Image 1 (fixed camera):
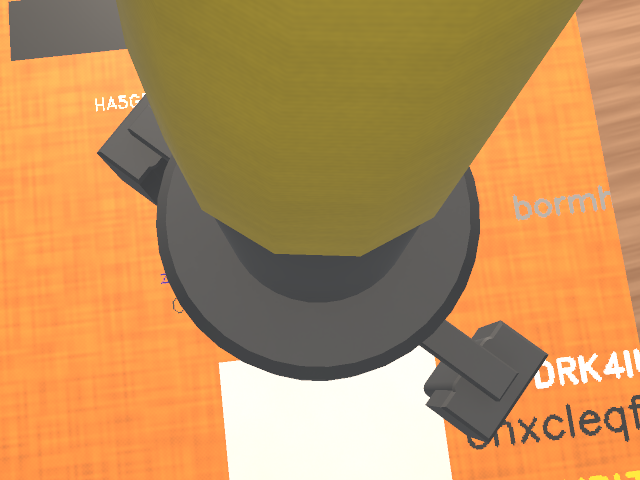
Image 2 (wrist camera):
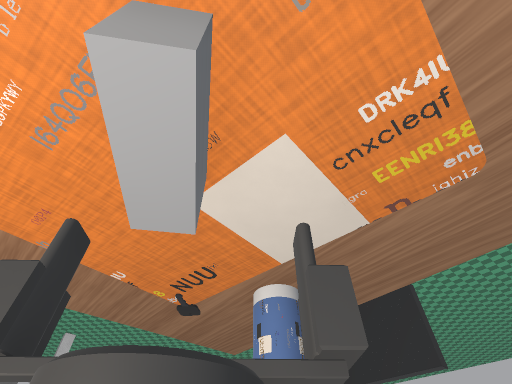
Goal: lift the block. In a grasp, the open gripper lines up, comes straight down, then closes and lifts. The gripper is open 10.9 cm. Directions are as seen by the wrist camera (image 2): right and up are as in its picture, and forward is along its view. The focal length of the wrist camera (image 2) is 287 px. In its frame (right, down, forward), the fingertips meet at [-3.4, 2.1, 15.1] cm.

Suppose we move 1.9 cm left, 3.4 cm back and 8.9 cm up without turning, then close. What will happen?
It's held firmly, and lifts cleanly.

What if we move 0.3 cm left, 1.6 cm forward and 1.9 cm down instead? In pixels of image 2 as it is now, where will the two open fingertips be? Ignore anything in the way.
[97, 260] and [285, 263]

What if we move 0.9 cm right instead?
[103, 230] and [311, 234]

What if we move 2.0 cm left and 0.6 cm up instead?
[47, 219] and [256, 223]

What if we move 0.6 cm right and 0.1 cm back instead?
[96, 231] and [305, 234]

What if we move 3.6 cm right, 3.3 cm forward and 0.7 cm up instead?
[172, 212] and [342, 216]

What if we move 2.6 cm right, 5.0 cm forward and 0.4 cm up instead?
[165, 215] and [321, 218]
